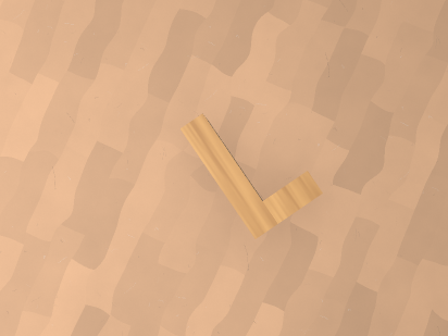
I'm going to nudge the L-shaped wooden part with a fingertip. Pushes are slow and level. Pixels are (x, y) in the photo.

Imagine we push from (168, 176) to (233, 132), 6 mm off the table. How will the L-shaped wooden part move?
It slides, and turns clockwise by about 35° (seen from above).
